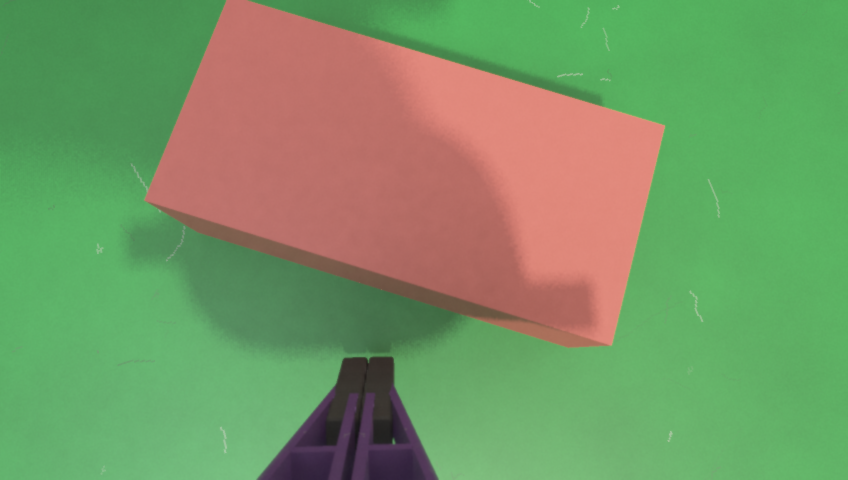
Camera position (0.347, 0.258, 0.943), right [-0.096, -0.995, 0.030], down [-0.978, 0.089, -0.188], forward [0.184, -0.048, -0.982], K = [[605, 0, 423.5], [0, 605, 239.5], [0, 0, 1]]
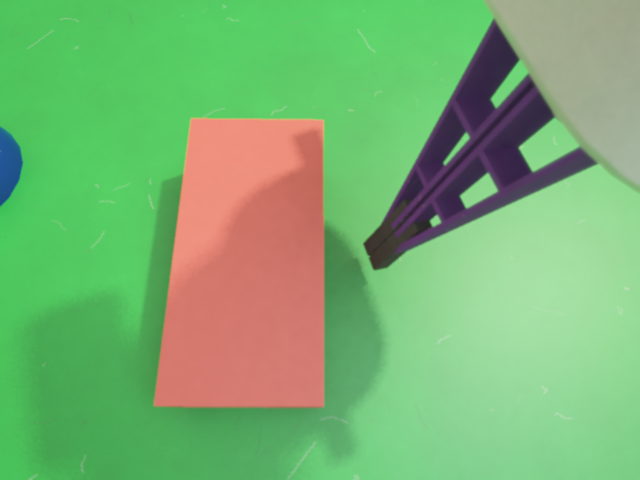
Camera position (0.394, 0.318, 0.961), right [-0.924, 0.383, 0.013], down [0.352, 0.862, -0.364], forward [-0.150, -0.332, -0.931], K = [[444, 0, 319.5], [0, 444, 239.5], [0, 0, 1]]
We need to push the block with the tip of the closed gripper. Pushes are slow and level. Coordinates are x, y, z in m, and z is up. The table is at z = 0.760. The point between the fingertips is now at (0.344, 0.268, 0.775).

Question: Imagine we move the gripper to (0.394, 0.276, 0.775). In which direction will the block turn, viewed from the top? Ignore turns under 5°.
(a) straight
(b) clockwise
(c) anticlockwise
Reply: b

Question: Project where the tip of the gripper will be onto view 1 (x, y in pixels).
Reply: (326, 198)

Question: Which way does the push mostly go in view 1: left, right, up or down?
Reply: up

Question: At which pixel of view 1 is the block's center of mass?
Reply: (410, 183)
